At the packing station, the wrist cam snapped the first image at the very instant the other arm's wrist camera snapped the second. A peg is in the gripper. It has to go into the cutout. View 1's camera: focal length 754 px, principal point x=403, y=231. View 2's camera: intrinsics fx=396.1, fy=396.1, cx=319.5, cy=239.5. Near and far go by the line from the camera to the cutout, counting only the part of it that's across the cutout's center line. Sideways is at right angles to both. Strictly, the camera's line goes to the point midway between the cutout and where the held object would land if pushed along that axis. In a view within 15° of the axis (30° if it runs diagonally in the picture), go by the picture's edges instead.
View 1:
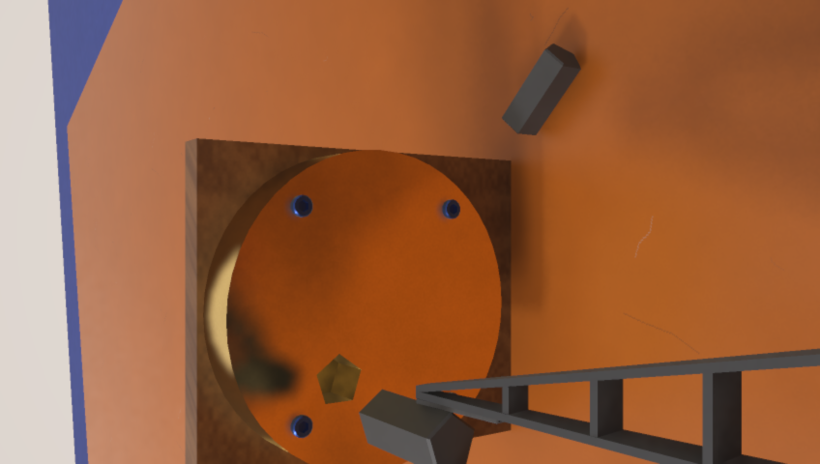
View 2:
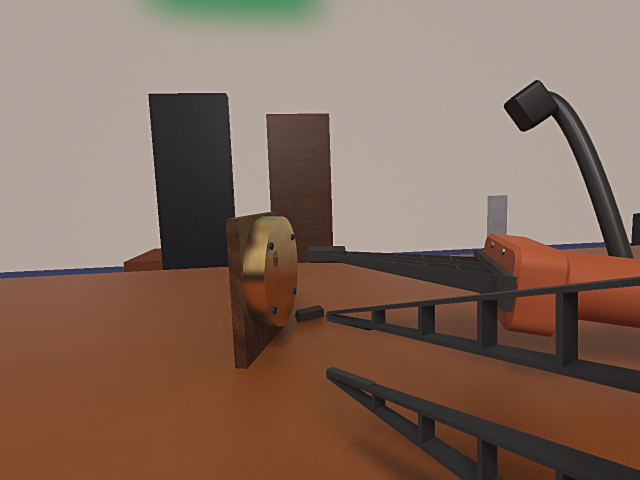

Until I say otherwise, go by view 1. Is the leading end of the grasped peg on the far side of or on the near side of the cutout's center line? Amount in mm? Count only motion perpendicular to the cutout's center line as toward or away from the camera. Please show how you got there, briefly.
View 1: tip at x=380, y=417, cutout at x=339, y=380
View 2: tip at x=308, y=254, cutout at x=275, y=259
Let g be the gap along the axis, d the offset away from view 1's camera, and s the offset downward in view 1
s ≈ 5.5 mm
In view 1 it looks 13.2 mm out along the axis: 0.52 g + 0.86 d - 0.02 s = 13.2
In view 2 it looks 26.4 mm out along the axis: 0.95 g - 0.07 d - 0.31 s = 26.4
Solving: g = 29.4 mm, d = -2.3 mm
Answer: 2.3 mm to the near side
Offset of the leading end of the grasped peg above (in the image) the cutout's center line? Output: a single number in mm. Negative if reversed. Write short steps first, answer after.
Tip at x=380, y=417, cutout at x=339, y=380
Gap along the axis ≈ 29.4 mm
Pushed straight in, it lands at x=326, y=396
Its miss has a component of 19.3 px toward the bottom of the picture
Scale that way ≈ 3.5 px/mm
Offset = 19.3 / 3.5 = 5.5 mm
Answer: -5.5
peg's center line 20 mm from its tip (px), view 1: x=426, y=434
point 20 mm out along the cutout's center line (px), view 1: x=375, y=392
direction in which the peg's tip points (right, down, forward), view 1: [-0.56, 0.00, 0.83]
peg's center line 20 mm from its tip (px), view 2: x=332, y=254
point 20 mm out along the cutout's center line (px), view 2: x=298, y=259
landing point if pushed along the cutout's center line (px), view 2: x=273, y=254
